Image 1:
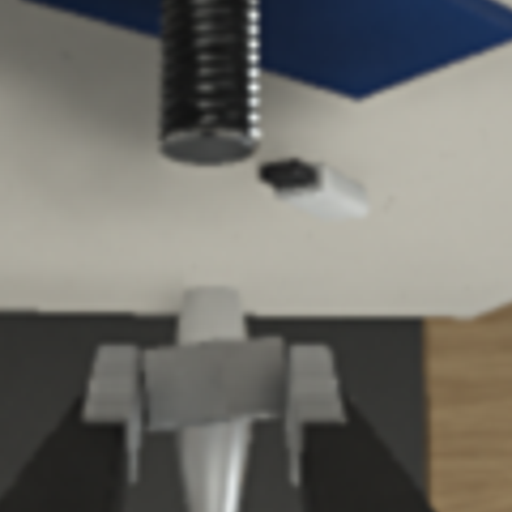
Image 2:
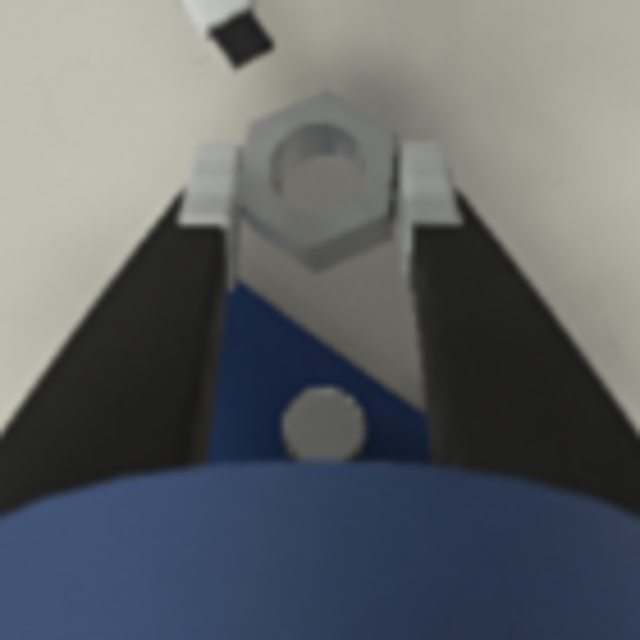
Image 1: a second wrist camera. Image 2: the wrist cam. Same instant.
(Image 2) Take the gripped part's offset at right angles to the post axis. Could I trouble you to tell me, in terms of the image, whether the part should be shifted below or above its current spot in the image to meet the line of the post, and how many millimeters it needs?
Below, 37.2 mm
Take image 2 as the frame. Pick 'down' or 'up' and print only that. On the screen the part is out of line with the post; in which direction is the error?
up
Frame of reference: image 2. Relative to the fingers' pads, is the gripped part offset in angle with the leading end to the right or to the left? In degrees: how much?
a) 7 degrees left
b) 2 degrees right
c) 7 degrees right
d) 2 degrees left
c
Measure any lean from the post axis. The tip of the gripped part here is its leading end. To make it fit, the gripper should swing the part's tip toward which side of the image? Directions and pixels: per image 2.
Left
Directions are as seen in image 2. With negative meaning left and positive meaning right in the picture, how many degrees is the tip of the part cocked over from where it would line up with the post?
7°
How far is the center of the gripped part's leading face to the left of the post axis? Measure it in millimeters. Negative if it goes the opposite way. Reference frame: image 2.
-0.2
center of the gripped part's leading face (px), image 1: [207, 349]
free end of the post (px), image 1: [208, 152]
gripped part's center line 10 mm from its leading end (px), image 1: [213, 402]
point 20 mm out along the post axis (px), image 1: [208, 278]
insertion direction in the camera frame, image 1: [0.00, -0.98, 0.21]
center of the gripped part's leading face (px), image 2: [325, 197]
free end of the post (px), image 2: [324, 426]
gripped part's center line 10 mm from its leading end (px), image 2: [319, 175]
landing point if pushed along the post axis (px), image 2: [324, 246]
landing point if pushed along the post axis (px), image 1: [208, 212]
